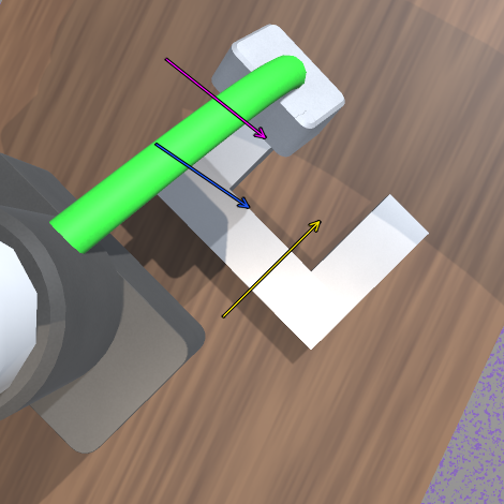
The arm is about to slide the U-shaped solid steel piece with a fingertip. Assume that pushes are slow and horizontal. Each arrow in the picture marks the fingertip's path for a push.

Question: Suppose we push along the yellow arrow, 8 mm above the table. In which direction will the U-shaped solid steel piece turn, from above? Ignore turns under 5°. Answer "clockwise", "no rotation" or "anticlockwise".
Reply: anticlockwise
